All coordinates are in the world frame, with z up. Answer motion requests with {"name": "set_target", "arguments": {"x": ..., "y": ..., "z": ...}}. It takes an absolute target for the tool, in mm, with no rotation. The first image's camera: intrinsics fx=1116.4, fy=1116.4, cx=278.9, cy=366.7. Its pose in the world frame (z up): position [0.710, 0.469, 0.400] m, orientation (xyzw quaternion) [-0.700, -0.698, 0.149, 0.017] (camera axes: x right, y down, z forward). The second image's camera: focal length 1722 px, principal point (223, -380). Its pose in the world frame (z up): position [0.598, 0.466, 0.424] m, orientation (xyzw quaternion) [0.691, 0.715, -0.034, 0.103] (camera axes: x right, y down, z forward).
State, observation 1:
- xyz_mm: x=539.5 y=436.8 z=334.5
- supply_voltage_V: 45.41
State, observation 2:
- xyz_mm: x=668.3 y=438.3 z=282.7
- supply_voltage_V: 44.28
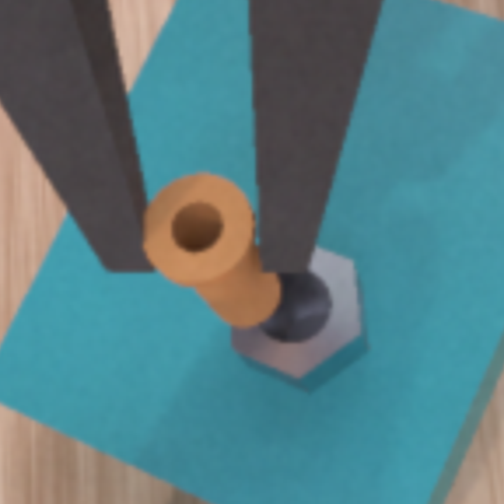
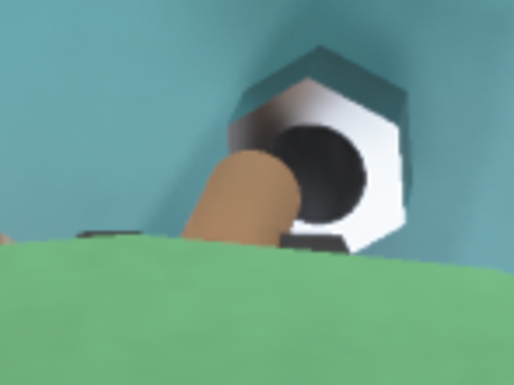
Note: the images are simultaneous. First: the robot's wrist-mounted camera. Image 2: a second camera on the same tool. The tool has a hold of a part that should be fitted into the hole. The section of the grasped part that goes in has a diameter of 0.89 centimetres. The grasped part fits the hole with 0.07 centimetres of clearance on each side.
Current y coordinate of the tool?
438.3 mm
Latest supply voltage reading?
44.28 V
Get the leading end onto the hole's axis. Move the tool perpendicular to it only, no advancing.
{"name": "set_target", "arguments": {"x": 668.3, "y": 443.2, "z": 282.7}}
